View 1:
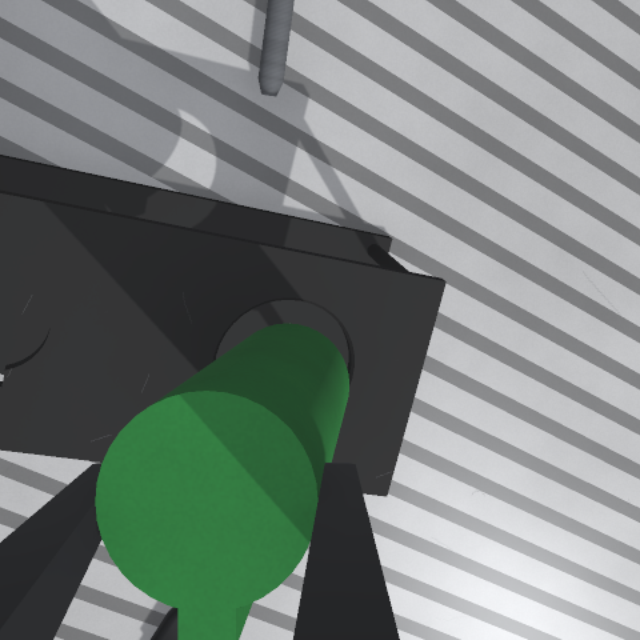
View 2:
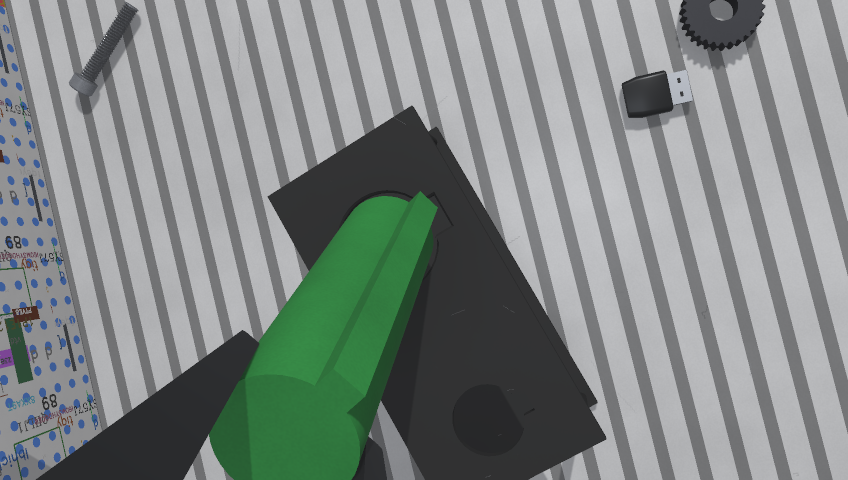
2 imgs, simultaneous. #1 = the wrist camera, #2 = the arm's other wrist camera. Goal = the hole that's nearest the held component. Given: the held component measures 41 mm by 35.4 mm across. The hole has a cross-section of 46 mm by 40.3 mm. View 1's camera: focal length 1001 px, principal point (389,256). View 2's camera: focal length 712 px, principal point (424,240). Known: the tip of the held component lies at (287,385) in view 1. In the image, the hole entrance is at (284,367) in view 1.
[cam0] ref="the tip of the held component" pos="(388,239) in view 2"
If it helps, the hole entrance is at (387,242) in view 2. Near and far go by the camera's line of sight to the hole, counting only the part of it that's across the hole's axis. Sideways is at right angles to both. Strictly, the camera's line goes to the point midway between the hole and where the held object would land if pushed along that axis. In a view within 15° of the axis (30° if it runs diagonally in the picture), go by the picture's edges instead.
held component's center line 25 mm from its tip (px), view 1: (277,399)
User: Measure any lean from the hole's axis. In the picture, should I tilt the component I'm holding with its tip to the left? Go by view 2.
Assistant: No
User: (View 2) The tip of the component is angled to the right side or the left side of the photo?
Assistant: It is angled to the left side.
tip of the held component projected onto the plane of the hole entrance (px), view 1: (282,375)
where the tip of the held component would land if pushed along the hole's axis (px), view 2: (392,239)
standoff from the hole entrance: 8 mm
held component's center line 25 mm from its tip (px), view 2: (375,264)
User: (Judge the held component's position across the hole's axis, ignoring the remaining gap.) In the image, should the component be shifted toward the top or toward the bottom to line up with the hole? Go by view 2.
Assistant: Toward the bottom
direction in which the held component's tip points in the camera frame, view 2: [0.14, -0.36, 0.92]
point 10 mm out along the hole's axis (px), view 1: (291,379)
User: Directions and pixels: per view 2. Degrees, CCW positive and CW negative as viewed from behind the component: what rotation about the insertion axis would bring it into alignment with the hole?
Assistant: -13°
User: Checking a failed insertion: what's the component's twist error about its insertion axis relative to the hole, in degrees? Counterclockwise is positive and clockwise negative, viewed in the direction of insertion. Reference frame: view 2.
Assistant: 13°
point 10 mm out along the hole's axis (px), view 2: (381,243)
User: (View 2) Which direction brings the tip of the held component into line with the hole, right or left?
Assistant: left
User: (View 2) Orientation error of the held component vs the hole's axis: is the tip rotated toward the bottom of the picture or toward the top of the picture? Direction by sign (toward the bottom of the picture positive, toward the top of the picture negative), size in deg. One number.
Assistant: -21
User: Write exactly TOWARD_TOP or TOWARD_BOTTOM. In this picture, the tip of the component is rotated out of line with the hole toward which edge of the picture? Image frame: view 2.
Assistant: TOWARD_TOP
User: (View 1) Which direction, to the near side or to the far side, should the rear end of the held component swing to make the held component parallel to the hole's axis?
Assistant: far side
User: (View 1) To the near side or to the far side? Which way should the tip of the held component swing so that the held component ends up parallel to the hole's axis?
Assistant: near side
